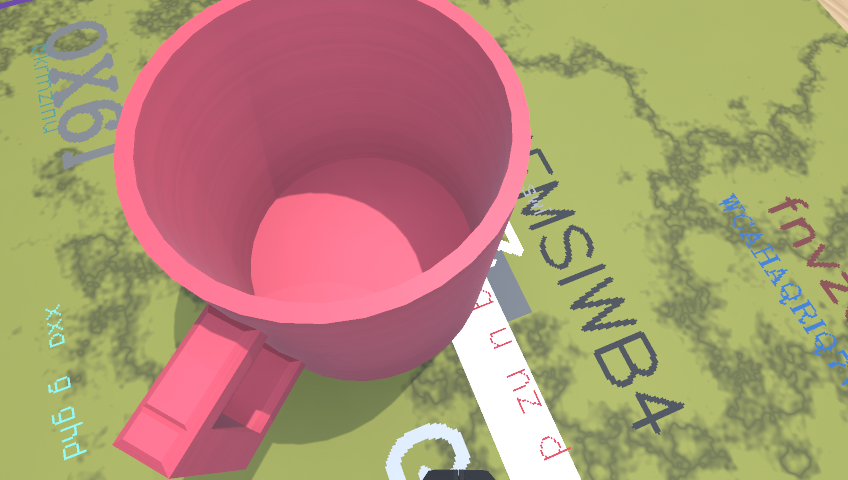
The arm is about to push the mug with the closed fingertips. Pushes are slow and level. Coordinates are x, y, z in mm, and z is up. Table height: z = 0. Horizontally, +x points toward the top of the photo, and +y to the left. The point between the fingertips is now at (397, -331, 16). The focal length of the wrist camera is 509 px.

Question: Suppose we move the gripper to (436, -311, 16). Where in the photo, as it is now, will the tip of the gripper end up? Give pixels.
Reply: (381, 320)

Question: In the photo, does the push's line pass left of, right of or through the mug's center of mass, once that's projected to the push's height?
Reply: Through it

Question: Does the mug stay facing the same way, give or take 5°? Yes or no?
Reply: Yes
